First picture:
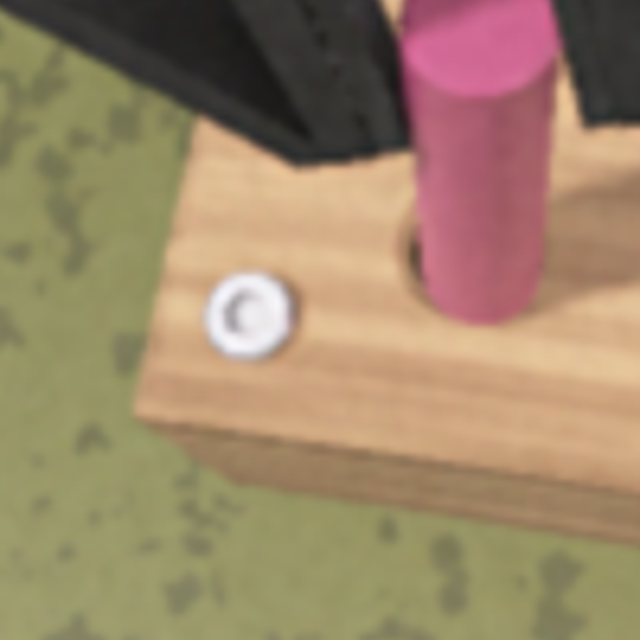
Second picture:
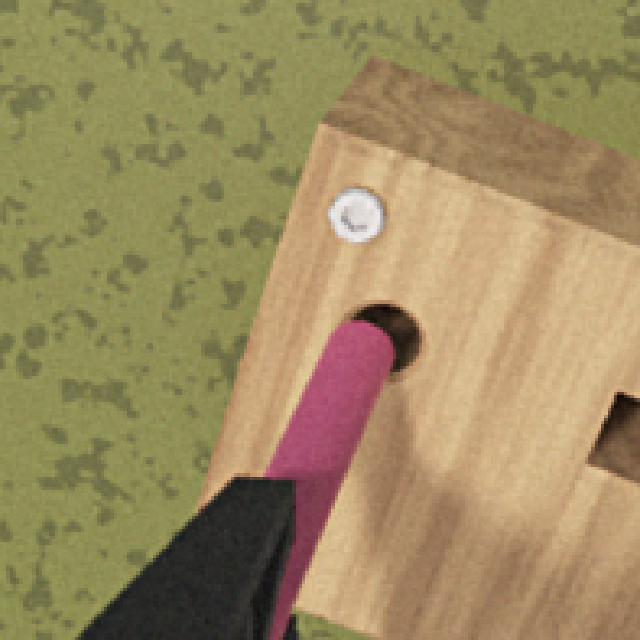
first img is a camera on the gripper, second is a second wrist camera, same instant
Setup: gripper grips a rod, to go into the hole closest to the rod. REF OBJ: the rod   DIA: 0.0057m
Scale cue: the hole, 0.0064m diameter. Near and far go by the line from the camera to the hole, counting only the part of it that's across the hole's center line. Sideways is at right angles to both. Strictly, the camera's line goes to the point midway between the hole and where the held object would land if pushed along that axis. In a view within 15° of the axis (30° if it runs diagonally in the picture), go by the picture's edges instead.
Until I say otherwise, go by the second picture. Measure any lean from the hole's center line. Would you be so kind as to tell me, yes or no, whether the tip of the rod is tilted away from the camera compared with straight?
No

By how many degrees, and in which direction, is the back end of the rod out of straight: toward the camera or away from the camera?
8°, away from the camera

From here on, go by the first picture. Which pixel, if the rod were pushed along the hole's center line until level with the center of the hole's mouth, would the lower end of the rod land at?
[484, 274]

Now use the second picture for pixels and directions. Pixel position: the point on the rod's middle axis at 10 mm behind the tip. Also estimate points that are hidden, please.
[330, 417]

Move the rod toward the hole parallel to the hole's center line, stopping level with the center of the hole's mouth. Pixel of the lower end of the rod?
[362, 345]

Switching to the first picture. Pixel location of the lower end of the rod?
[482, 272]

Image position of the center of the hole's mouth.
[470, 244]

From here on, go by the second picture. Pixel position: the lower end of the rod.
[361, 348]

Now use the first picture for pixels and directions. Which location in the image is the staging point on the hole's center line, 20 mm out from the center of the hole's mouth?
[397, 120]

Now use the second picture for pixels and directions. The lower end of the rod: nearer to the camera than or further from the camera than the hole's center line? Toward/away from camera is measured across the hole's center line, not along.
Further

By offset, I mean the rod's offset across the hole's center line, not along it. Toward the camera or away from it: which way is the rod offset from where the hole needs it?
Away

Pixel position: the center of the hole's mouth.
[382, 342]

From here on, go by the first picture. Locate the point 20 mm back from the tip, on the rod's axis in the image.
[481, 157]

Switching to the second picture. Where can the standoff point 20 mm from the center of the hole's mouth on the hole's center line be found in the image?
[328, 456]
